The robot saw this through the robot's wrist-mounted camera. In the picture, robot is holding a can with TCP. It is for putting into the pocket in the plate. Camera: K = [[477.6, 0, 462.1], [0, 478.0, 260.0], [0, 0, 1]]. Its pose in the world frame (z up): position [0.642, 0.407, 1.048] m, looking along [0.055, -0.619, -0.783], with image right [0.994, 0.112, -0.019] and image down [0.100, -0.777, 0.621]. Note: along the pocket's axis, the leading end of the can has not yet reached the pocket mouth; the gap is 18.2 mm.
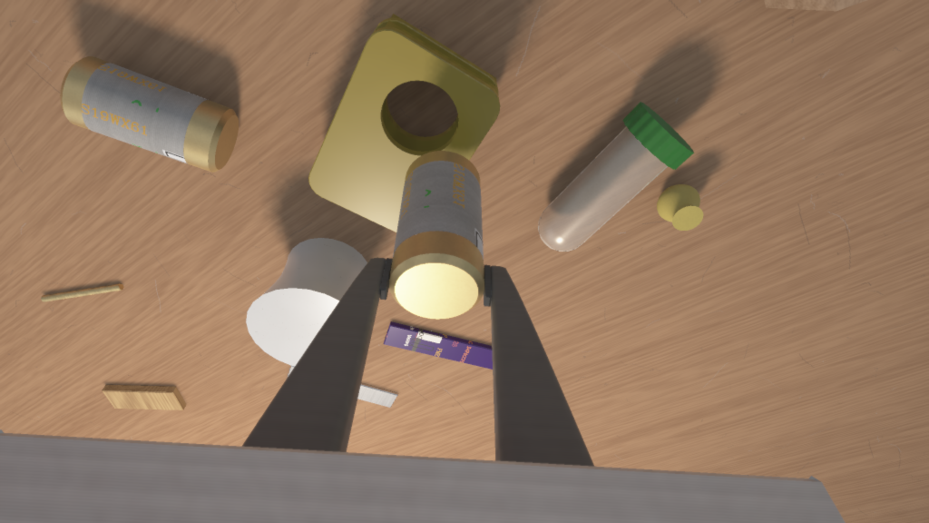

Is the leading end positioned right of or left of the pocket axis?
right

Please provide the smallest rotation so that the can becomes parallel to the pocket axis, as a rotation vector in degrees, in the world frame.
[-6, -2, 0]

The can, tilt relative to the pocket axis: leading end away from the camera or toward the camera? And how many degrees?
toward, 6°

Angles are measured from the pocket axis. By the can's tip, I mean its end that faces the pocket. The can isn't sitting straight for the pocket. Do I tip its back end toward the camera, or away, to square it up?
Toward

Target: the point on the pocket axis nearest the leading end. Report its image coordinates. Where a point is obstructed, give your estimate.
(415, 139)

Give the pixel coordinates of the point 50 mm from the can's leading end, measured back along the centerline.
(437, 271)

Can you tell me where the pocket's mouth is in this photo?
(419, 120)

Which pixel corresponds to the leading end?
(443, 180)

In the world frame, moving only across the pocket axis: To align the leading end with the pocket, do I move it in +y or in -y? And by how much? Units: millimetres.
+y, 16.1 mm

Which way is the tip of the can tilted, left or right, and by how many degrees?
Left, 2 degrees

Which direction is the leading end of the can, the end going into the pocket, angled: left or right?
left

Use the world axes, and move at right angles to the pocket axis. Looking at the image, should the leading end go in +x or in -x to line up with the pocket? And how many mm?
-x, 11.8 mm

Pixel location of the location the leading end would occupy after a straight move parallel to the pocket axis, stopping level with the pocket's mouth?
(445, 159)

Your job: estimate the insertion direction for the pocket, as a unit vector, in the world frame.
[0.00, 0.00, -1.00]

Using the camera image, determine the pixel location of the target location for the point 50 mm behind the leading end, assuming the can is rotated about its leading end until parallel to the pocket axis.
(434, 259)

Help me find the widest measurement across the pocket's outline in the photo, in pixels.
79 px

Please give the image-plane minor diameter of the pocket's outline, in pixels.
73 px

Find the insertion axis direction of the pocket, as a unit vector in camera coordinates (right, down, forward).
[0.02, -0.62, 0.78]

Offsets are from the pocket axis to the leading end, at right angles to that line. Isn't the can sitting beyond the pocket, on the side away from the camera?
Yes
